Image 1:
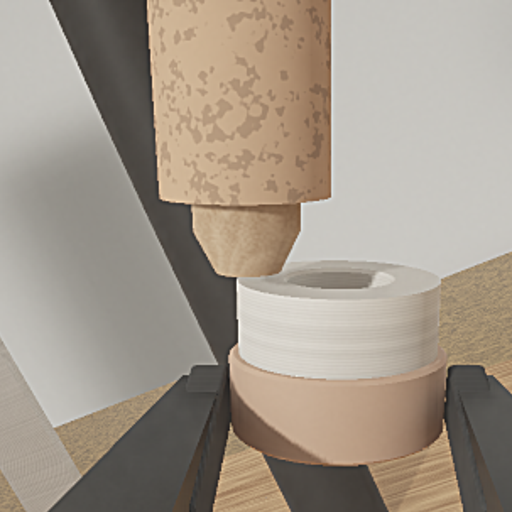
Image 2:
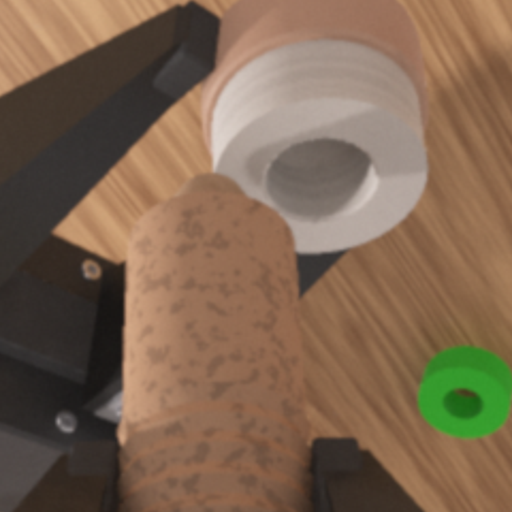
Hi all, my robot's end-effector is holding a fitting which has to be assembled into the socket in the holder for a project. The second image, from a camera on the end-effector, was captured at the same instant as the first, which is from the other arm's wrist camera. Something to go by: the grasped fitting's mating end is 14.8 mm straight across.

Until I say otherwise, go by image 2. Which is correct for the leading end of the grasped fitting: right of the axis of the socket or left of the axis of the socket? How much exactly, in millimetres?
15.9 mm left
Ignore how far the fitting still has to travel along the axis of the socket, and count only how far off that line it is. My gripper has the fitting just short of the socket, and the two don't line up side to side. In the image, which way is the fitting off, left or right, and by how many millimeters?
Left, 15.9 mm
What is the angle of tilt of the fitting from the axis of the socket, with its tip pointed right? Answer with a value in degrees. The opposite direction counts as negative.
0
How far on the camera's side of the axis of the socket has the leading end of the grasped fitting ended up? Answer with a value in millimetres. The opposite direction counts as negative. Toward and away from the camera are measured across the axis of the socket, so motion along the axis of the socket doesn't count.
1.3
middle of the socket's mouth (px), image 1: (339, 277)
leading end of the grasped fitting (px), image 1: (248, 271)
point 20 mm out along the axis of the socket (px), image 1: (340, 140)
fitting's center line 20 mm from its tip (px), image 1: (243, 121)
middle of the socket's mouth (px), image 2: (320, 182)
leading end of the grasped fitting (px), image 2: (210, 196)
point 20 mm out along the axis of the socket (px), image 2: (328, 291)
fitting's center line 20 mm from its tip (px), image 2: (212, 307)
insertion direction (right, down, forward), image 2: [-0.02, -0.88, 0.47]
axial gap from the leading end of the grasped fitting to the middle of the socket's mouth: 2.6 mm
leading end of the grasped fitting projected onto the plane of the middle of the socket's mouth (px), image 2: (210, 182)
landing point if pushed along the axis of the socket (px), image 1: (249, 289)
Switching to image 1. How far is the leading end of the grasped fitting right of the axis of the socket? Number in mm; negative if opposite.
-13.2
